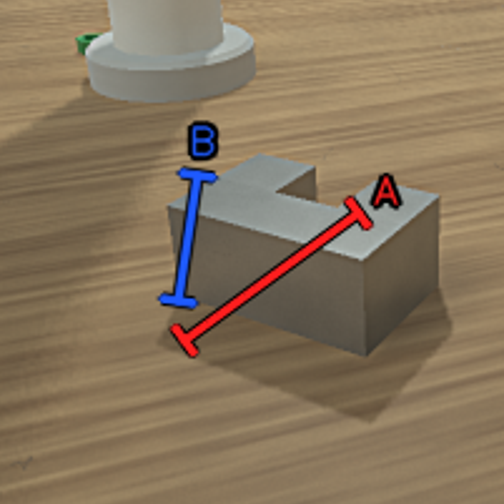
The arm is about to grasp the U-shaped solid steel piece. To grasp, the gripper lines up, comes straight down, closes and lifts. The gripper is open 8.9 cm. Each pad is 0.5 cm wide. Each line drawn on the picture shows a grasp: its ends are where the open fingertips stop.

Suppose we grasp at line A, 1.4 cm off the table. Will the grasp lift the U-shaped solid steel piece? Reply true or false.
true
